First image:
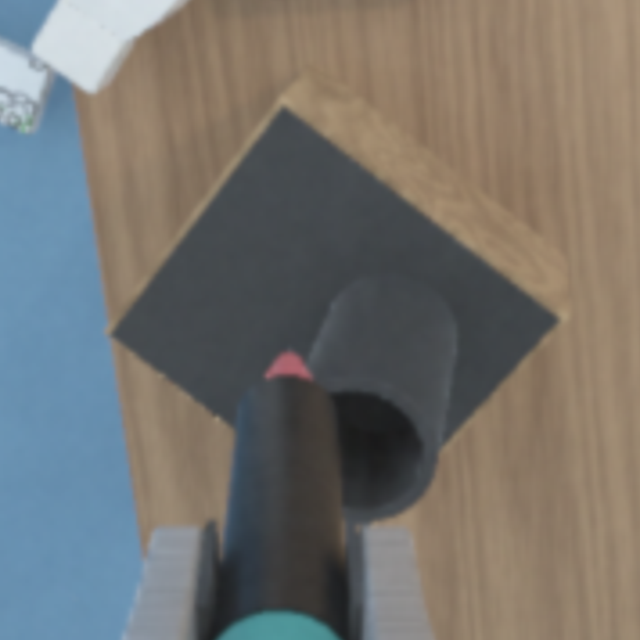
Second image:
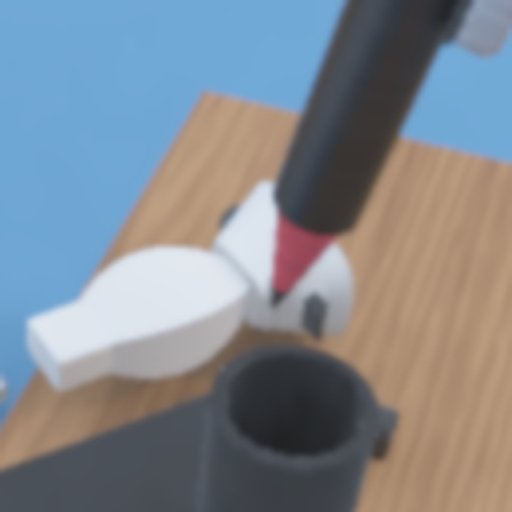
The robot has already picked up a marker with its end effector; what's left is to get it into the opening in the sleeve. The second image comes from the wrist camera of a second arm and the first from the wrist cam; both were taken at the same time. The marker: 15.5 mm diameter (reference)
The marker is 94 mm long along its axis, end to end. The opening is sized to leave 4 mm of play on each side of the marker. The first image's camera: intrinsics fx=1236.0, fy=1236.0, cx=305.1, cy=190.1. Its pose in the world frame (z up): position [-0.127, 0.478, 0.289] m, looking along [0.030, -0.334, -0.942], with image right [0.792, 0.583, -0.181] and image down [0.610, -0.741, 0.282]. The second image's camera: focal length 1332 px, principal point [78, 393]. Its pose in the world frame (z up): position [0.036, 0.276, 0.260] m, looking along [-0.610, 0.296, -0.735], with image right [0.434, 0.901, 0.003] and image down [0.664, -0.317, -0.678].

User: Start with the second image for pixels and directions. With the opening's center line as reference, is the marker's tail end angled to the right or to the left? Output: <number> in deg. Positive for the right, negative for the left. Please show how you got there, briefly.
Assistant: Leading end at [273, 305]
50 mm back along its center line: [365, 88]
If it were straight, that would be at [309, 68]
The difference has a component of 58.4 px to the right
At about 6.66 px/mm, that's 58.4 / 6.66 = 8.8 mm
Its tail end leans asin(8.8 / 50) = 10° that way, so its leading end points to the left
=> +10
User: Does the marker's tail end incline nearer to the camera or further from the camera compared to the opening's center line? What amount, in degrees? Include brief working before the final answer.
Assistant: If it were straight, the marker would be seen about 47° from end-on
It's seen about 45° from end-on
Its tail end leans 47 - 45 = 2° nearer to the camera, so its leading end points further from the camera
=> nearer, 2°
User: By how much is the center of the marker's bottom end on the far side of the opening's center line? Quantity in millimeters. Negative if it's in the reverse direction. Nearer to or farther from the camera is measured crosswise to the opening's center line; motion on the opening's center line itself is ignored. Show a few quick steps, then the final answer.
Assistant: The second image: leading end at [273, 305], opening at [294, 402]
The first image: leading end at [289, 351], opening at [356, 451]
Let g be the gap along the axis, d the offset away from the second image's camera, and s the offset to the right in the second image
s ≈ -6.4 mm
In the second image it looks 16.5 mm out along the axis: 0.68 g + 0.73 d + 0.01 s = 16.5
In the first image it looks -13.0 mm out along the axis: 0.49 g - 0.76 d - 0.43 s = -13.0
Solving: g = 1.2 mm, d = 21.5 mm
=> +21.5
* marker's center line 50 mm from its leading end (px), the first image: [284, 502]
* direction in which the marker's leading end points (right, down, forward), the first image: [0.00, -0.28, 0.96]
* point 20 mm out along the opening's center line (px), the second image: [309, 317]
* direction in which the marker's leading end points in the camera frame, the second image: [-0.16, 0.60, 0.78]
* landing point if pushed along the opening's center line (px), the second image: [272, 310]
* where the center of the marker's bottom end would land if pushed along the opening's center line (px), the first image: [290, 348]
